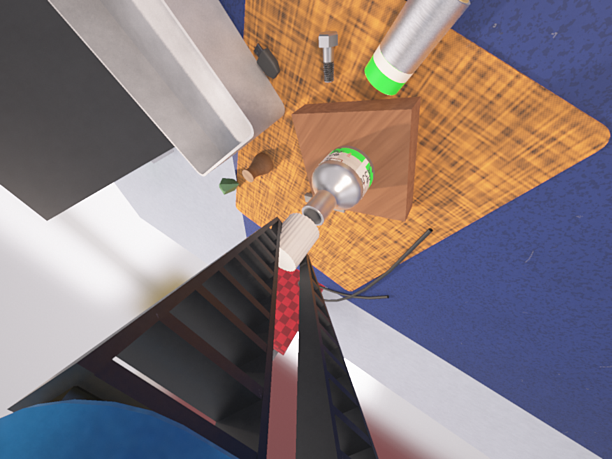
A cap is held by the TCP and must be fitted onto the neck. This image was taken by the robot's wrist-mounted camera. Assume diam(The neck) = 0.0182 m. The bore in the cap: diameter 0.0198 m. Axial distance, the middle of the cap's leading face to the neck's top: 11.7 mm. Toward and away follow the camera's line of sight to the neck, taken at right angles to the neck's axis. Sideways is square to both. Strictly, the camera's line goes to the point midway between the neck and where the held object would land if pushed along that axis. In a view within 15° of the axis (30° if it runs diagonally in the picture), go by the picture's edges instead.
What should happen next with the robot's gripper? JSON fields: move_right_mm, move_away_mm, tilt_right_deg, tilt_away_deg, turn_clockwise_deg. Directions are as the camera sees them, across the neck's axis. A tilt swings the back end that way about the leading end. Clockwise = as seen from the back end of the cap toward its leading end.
{"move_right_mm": 0.1, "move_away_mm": 0.0, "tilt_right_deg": 0, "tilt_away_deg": 0, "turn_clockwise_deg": 0}

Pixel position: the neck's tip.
(312, 216)

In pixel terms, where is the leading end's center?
(303, 227)

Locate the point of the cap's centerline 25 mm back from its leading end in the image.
(282, 253)

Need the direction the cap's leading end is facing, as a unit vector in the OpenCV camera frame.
[0.52, -0.66, 0.54]

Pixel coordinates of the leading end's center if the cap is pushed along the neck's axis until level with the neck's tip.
(312, 216)
